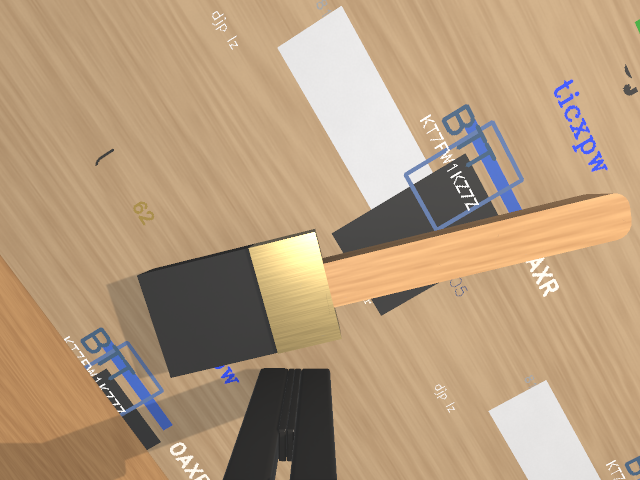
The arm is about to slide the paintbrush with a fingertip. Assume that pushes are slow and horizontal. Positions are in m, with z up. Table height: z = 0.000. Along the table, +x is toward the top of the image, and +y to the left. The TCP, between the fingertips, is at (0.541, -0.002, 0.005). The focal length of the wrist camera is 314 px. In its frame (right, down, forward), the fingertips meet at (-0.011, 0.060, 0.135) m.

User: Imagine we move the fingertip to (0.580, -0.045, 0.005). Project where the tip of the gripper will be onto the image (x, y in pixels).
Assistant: (398, 291)

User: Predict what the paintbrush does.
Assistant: It slides along with almost no turn.

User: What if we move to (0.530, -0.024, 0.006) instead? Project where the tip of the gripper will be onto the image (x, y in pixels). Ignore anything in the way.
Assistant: (347, 404)

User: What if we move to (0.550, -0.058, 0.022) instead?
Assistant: (443, 383)

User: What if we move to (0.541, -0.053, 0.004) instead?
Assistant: (414, 378)
